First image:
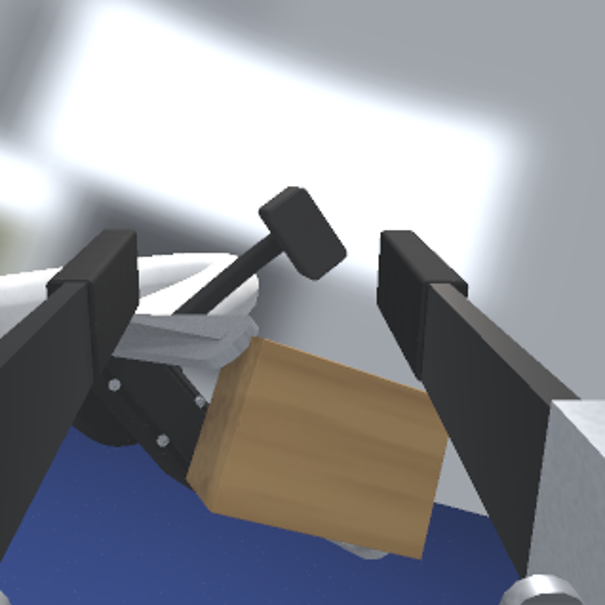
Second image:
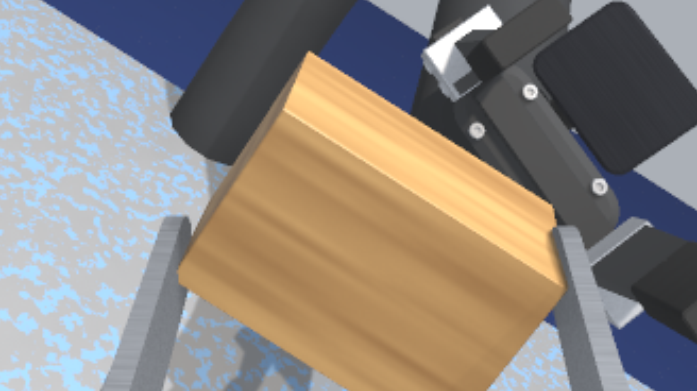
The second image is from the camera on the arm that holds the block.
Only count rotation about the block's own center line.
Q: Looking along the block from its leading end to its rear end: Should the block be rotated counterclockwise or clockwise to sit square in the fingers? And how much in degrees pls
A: 31 deg clockwise
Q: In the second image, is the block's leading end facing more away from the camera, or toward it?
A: away
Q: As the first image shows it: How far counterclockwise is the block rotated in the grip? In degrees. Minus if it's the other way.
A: 31
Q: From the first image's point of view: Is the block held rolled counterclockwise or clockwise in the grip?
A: counterclockwise
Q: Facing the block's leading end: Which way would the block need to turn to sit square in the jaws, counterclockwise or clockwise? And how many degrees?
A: 31 deg clockwise
